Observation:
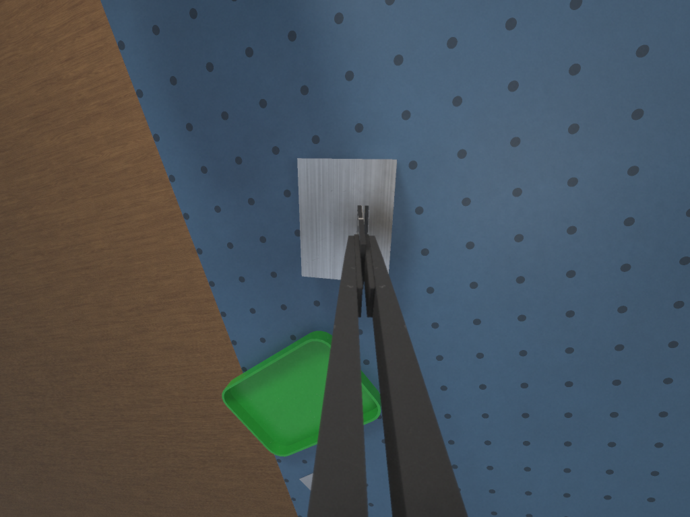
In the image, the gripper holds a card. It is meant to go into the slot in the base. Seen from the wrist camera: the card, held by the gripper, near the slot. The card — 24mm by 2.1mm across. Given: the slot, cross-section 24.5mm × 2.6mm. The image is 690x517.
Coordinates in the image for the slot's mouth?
(366, 224)
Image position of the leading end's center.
(358, 226)
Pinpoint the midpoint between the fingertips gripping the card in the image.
(360, 248)
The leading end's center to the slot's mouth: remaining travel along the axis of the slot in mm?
Hard to tell when looking along the axis: about 39 to 58 mm. A look from the side would help.
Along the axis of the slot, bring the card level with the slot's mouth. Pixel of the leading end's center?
(368, 212)
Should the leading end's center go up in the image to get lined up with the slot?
no
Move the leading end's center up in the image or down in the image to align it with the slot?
down
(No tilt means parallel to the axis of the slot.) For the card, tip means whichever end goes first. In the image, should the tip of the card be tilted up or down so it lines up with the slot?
down
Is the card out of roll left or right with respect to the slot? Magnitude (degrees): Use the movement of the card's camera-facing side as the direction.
1° right
